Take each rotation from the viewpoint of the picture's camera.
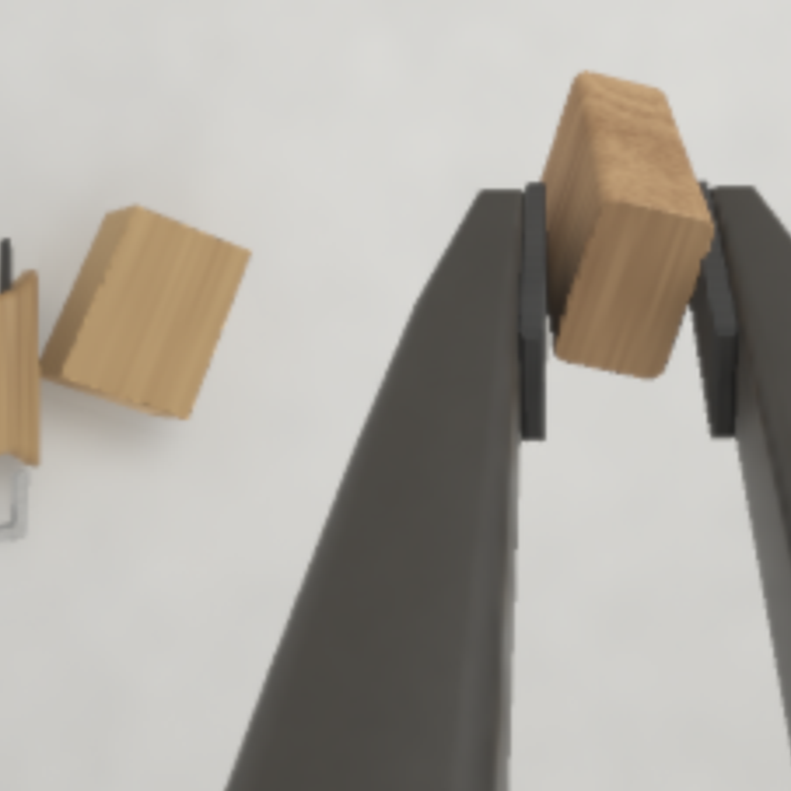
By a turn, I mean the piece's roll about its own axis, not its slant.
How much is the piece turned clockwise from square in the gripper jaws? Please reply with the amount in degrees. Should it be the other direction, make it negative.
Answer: 18
